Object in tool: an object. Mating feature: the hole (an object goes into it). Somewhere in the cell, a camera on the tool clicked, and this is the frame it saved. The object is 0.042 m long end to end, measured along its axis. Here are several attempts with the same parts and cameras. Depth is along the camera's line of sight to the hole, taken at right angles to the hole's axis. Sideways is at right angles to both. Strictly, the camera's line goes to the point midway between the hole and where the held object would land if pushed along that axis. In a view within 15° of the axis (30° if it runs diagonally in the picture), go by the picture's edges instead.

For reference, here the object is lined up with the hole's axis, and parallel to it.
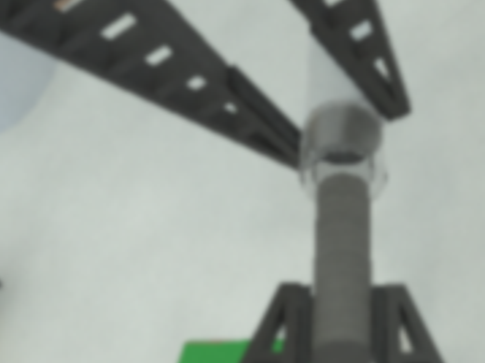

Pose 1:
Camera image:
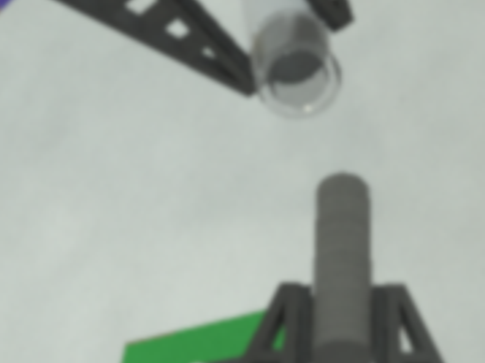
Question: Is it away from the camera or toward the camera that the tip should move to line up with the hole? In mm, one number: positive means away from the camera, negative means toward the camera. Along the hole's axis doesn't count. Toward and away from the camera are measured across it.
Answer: -14
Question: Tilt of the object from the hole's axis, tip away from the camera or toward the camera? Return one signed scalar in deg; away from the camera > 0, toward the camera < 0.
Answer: -3
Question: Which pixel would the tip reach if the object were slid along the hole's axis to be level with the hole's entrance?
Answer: (326, 138)

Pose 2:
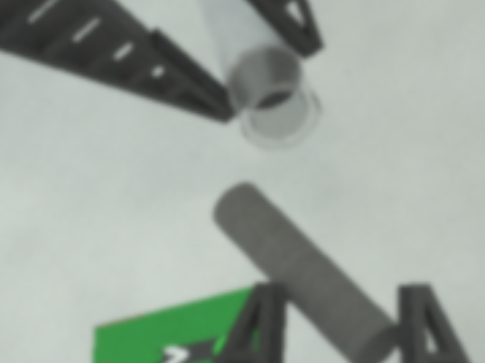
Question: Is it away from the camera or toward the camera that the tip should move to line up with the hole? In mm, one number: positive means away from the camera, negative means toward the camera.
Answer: +5
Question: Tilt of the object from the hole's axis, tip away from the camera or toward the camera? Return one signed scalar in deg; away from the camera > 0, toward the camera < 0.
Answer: -8
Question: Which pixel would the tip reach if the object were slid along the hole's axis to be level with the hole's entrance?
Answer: (208, 124)

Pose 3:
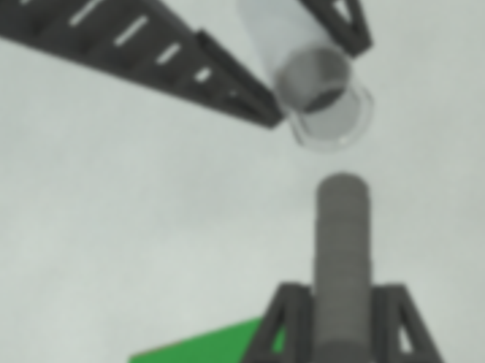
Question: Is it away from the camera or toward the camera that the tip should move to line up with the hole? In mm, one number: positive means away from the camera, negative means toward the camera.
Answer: -5
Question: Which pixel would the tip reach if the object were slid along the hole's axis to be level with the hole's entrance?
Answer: (320, 148)

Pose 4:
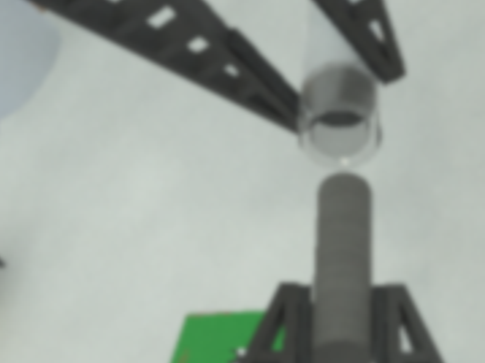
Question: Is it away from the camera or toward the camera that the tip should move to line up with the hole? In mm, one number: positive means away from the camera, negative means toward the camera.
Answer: -1
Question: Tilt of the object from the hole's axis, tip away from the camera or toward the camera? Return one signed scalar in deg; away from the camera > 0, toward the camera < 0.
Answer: 0
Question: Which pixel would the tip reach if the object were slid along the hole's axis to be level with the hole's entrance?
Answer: (345, 141)

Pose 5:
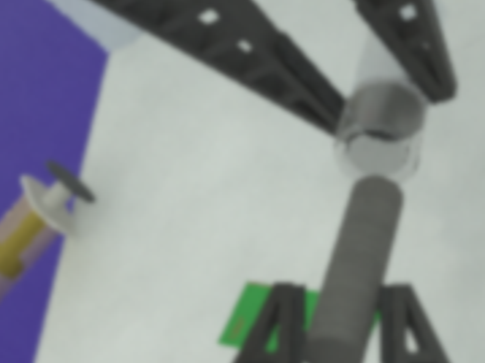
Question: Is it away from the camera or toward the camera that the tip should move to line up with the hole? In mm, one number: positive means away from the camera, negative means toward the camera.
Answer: -1
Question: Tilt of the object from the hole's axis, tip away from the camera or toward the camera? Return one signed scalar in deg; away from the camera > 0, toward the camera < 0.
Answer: +4
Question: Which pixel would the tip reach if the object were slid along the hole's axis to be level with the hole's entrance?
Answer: (385, 162)

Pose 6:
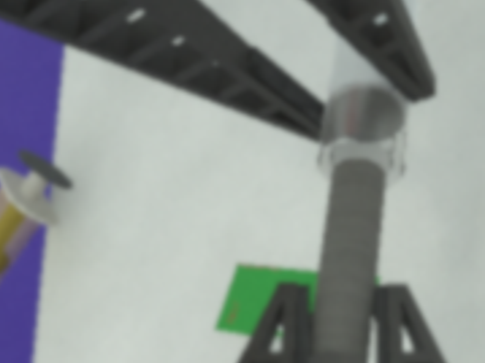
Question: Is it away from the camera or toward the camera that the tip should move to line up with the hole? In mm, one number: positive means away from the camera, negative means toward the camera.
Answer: +4
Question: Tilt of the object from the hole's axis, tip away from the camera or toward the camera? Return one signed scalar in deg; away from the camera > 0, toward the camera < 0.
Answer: 0
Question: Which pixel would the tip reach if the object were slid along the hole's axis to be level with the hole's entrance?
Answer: (361, 152)
